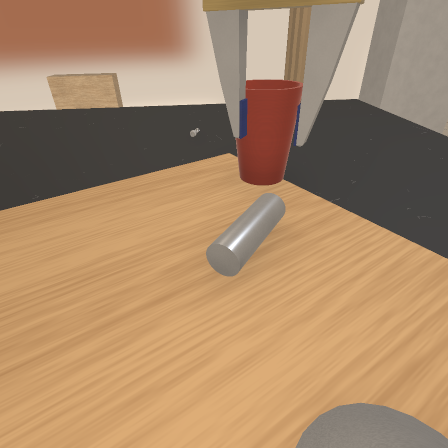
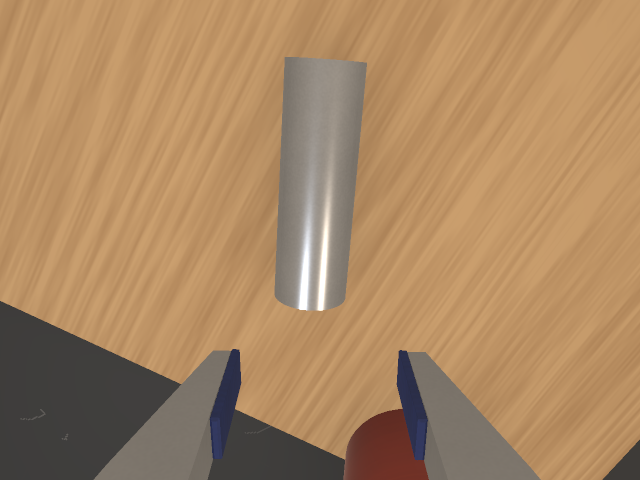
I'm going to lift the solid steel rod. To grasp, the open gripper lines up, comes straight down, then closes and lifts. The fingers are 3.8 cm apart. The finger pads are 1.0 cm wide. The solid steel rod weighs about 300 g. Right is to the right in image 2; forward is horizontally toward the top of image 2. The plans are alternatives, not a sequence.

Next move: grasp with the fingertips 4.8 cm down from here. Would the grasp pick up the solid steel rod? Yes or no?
No

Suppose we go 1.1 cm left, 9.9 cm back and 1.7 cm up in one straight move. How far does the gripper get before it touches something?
About 5.4 cm

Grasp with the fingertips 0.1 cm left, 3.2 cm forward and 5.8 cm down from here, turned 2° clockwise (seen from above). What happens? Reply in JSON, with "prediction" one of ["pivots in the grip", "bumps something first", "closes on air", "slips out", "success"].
{"prediction": "success"}

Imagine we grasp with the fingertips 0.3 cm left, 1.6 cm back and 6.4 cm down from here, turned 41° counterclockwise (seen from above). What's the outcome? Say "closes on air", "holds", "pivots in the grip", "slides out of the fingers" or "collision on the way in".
collision on the way in

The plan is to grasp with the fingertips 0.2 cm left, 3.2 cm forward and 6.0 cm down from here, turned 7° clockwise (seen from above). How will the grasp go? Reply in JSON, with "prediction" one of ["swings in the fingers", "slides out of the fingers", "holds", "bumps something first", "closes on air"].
{"prediction": "holds"}

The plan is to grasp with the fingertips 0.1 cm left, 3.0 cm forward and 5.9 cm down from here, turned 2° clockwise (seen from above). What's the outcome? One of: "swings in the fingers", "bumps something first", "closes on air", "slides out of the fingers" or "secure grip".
secure grip
